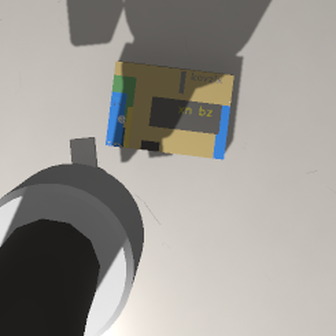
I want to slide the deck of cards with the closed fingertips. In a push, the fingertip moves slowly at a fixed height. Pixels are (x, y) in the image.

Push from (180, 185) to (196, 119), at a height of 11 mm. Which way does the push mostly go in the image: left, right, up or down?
up

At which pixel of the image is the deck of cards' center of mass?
(170, 109)

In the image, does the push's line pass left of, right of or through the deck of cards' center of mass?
Right of it

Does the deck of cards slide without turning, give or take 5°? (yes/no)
no
